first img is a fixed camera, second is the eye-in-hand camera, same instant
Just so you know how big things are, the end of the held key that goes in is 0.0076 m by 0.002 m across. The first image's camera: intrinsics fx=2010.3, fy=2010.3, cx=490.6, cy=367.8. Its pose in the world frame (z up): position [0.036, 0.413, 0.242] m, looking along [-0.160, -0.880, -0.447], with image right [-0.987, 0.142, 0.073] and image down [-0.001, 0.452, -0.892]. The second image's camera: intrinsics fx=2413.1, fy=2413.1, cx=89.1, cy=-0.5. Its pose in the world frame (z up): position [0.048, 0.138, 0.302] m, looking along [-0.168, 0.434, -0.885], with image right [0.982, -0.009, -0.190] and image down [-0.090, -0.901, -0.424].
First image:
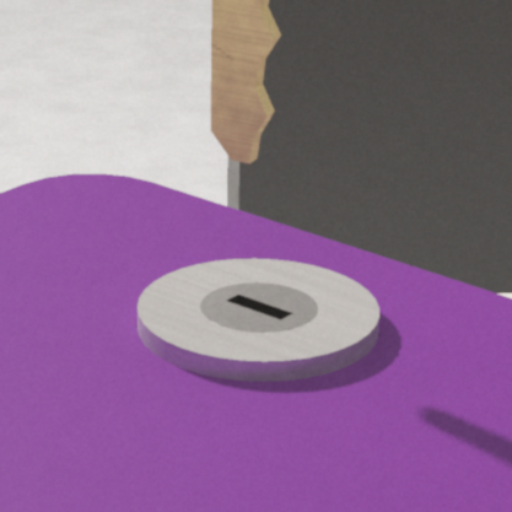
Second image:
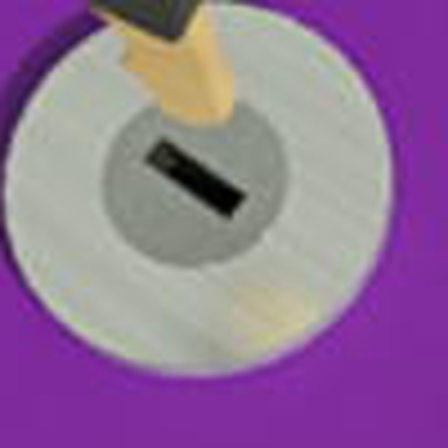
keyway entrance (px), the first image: [259, 307]
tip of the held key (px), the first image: [244, 159]
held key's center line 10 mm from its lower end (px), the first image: [245, 74]
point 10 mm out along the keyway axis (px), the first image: [261, 227]
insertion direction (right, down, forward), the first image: [-0.07, 0.89, 0.45]
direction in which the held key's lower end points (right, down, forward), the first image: [-0.07, 0.89, 0.45]
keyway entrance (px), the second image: [194, 178]
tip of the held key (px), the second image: [185, 105]
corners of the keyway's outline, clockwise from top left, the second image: [161, 135], [248, 195], [228, 221], [141, 160]
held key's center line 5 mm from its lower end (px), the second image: [172, 75]
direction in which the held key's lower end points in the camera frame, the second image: [0.19, 0.42, 0.89]
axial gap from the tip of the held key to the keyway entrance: 17.5 mm
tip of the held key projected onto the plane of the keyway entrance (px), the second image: [223, 200]
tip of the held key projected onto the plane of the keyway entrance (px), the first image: [241, 300]
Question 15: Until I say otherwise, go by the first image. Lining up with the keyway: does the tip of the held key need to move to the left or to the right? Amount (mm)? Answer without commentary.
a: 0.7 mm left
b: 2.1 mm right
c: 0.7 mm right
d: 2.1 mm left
b
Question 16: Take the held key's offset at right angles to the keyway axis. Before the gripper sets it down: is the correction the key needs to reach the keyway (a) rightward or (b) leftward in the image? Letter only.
a
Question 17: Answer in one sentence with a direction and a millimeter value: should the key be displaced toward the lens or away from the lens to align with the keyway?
It should be displaced 1.8 mm toward the lens.
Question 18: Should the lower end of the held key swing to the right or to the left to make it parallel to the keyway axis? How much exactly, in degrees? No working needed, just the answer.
0°
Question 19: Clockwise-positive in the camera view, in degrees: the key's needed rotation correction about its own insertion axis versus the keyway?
12°
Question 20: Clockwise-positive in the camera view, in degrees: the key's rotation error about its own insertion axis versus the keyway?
-12°
